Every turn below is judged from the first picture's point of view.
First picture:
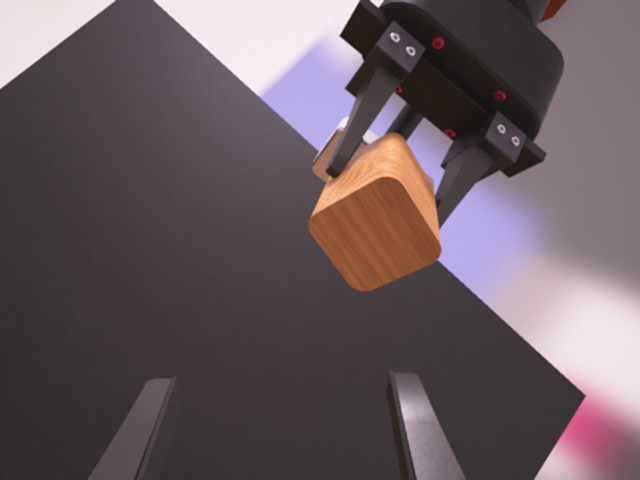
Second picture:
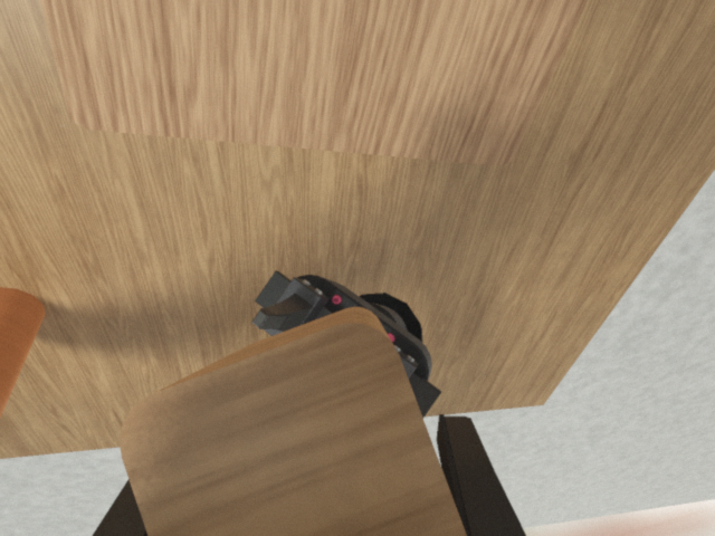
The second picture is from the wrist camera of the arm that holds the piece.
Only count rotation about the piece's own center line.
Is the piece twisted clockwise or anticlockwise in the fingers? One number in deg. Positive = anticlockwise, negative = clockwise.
-19
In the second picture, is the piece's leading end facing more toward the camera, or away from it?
Away
